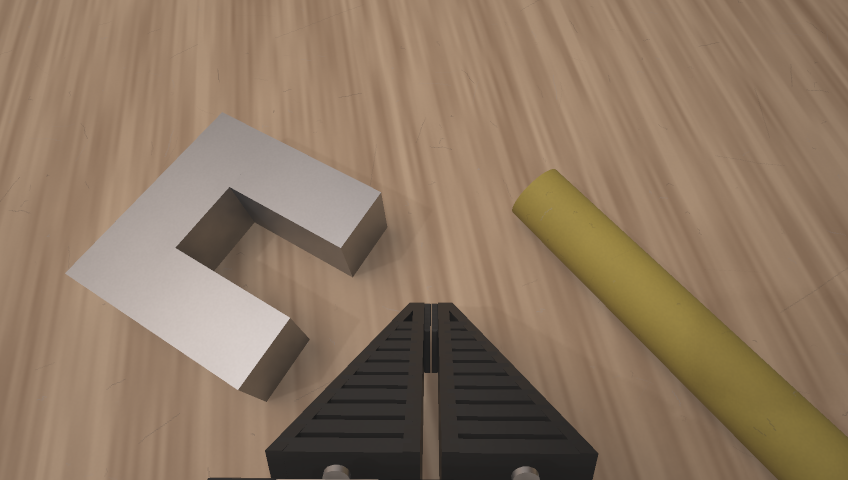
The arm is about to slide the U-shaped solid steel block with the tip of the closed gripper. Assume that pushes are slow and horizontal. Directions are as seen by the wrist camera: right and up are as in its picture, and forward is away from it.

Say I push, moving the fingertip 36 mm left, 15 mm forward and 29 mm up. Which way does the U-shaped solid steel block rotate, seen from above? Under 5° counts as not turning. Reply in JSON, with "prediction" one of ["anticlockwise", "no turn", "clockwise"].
{"prediction": "anticlockwise"}
